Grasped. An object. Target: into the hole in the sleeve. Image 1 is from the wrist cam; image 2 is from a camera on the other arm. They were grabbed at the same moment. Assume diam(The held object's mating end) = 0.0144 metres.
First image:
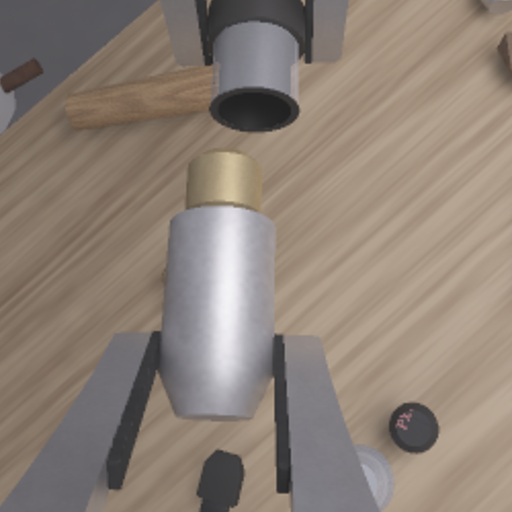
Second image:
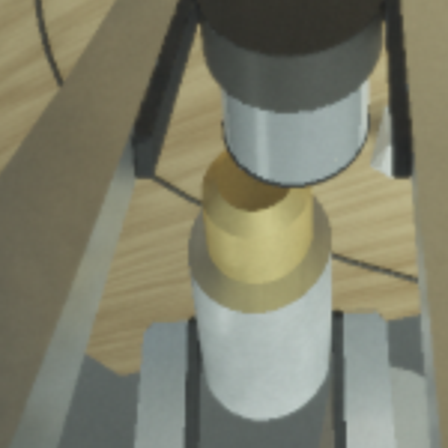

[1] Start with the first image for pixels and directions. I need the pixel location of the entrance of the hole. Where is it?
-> (254, 111)
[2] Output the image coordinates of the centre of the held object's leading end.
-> (225, 159)
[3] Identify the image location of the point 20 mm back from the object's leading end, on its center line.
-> (221, 257)
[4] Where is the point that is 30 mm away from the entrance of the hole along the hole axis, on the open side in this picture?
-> (251, 254)
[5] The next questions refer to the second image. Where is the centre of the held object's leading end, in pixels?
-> (255, 175)
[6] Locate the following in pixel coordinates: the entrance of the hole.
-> (296, 119)
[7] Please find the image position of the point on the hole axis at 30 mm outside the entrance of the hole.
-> (300, 254)
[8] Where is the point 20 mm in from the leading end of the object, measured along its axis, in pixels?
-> (261, 266)
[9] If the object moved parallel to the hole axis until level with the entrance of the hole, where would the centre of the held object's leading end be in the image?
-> (251, 122)
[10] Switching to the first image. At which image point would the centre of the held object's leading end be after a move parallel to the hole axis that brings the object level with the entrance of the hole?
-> (227, 110)
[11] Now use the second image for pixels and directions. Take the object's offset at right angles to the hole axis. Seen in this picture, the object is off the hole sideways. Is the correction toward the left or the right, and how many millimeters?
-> Toward the right, 5 mm
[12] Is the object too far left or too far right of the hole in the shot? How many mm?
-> Left, 5 mm
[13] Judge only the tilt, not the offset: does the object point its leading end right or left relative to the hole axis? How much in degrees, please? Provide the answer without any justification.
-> 0°
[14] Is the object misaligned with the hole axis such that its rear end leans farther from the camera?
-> no
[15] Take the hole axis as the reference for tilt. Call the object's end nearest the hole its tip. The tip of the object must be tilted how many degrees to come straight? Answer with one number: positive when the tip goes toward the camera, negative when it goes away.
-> +2°
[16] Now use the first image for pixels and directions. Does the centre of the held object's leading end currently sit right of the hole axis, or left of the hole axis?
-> left
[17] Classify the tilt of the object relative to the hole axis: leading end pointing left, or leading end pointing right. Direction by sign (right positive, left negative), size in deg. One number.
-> 0
